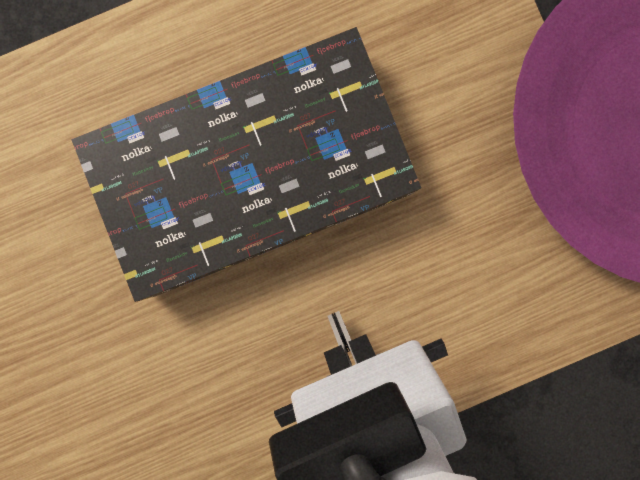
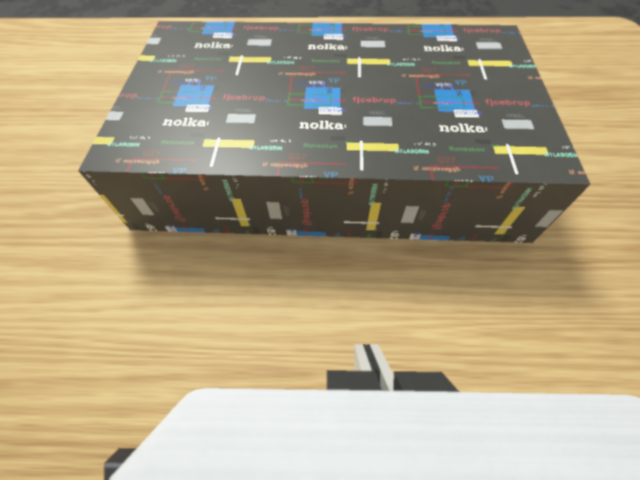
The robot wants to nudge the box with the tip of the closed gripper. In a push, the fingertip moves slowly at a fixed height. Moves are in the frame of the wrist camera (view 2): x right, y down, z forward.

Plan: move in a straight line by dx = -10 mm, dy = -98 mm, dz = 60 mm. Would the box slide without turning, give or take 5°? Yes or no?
Yes

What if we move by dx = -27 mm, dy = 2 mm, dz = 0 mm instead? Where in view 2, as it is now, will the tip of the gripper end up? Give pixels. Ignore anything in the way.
(298, 371)
